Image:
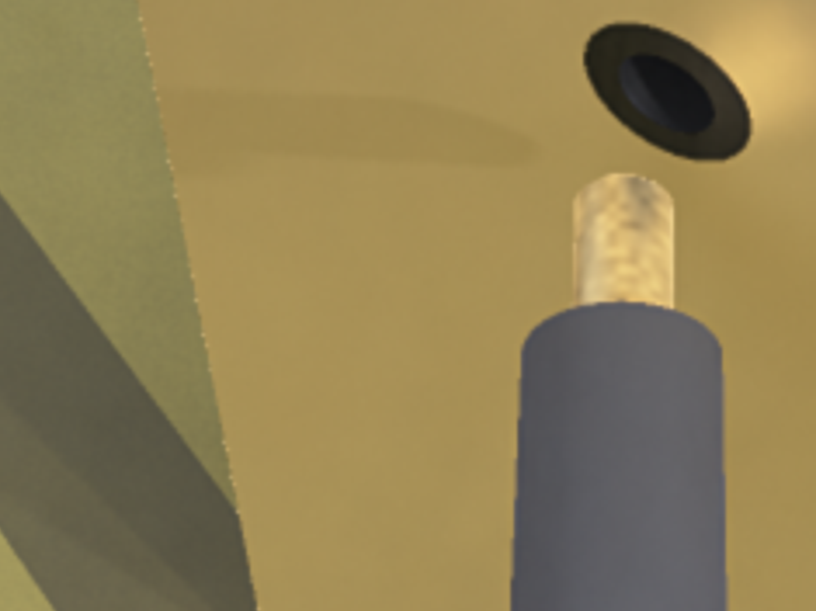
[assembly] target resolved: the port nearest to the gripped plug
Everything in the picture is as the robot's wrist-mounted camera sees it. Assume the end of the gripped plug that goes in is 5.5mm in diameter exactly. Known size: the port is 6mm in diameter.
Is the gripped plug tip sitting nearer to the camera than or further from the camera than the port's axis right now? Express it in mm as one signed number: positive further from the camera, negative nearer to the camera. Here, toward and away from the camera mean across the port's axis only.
6
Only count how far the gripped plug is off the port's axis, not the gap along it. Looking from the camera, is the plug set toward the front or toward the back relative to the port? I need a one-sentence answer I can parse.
It is set toward the back.
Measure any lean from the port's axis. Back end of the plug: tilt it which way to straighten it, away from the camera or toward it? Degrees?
Away from the camera, 12°
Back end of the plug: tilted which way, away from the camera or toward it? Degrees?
Toward the camera, 12°
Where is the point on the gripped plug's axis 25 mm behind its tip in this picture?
[618, 592]
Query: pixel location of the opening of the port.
[666, 93]
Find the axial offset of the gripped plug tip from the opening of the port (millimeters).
3 mm
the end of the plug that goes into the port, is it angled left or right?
left
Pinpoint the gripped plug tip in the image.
[623, 194]
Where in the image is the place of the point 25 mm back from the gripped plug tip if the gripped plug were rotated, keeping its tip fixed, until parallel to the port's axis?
[387, 541]
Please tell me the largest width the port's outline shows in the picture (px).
108 px
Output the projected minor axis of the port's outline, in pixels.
60 px
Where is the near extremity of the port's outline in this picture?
[684, 67]
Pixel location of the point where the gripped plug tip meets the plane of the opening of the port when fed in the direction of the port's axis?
[652, 151]
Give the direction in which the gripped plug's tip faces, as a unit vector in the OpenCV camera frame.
[0.02, -0.83, 0.55]
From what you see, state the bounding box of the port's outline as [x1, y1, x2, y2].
[619, 53, 715, 132]
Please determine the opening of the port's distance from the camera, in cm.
12.1 cm
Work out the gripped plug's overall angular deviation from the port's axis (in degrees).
28°
